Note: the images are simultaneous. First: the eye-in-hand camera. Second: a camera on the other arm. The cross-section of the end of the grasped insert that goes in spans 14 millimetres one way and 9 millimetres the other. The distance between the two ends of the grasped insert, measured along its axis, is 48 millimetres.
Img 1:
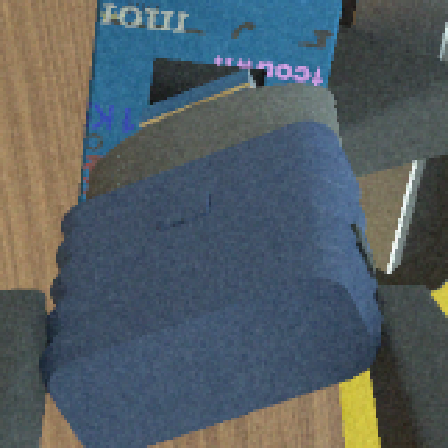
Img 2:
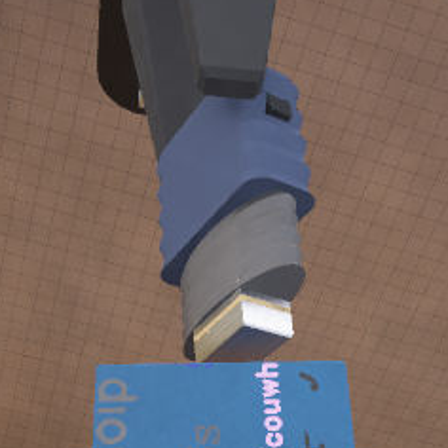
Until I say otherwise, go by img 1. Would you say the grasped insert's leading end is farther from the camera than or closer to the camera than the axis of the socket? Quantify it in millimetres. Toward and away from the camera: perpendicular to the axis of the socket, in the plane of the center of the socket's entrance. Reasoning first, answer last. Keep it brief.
Img 1: tip at (209, 116), socket at (206, 97)
Img 2: tip at (243, 351), socket at (230, 411)
Let g be the gap along the axis, d the offset away from img 1's camera, and s the offset to the right in img 1
s ≈ 0.4 mm
In img 1 it looks 2.4 mm out along the axis: 0.44 g + 0.9 d = 2.4
In img 2 it looks 9.1 mm out along the axis: 0.9 g + 0.08 d + 0.43 s = 9.1
Solving: g = 10.1 mm, d = -2.3 mm
So: 2.3 mm closer
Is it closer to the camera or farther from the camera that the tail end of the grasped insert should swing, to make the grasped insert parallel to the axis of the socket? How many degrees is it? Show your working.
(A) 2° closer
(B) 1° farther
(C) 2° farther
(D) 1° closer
If it were straight, the grasped insert would be seen about 27° from end-on
It's seen about 29° from end-on
Its tail end leans 29 - 27 = 2° farther from the camera, so its tip points closer to the camera
So: A
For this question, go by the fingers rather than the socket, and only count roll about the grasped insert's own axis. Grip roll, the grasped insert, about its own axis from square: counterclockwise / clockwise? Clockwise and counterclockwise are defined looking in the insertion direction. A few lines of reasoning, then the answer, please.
Across its tip, its midline runs from (160, 135) to (259, 97)
Square in the fingers, that would run from (155, 116) to (263, 115)
So it's rolled about 23° counterclockwise
So: counterclockwise
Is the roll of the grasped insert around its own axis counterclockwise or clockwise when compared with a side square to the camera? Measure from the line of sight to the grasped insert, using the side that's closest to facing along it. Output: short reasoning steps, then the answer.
Across its tip, its midline runs from (160, 135) to (259, 97)
Square to the camera, that would run from (155, 116) to (263, 116)
So it's rolled about 23° counterclockwise
So: counterclockwise
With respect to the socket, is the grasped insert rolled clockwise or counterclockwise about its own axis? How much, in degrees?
31° counterclockwise
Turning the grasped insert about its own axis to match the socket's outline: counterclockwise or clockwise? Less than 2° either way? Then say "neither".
clockwise
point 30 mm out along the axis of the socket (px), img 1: (207, 217)
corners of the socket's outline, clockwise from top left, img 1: (154, 57), (267, 70), (256, 135), (146, 123)
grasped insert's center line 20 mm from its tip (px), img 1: (210, 205)
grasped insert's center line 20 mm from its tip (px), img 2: (234, 247)
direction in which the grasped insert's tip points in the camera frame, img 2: [0.06, 0.86, -0.50]
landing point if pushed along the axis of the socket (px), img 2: (246, 410)
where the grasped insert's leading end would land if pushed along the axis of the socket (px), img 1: (209, 80)
